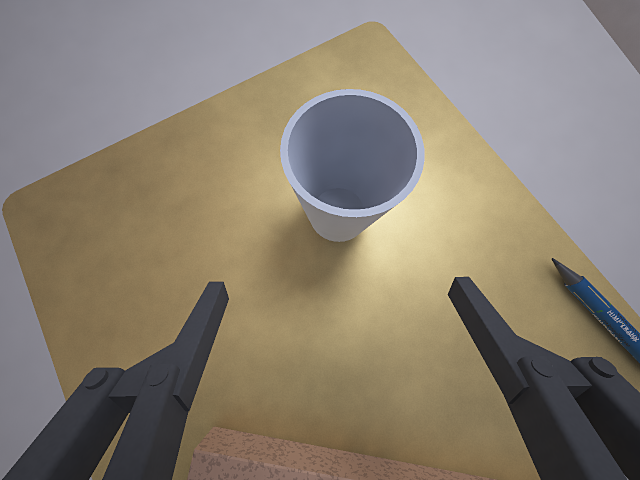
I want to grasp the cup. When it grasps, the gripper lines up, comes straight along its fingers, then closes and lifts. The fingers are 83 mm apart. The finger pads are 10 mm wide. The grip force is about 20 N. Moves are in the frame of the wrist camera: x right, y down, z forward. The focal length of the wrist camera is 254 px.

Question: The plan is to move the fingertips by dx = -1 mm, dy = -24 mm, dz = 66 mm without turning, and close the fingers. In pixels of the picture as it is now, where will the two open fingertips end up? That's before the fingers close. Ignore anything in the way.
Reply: (263, 231) and (395, 229)

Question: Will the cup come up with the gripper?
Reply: No.
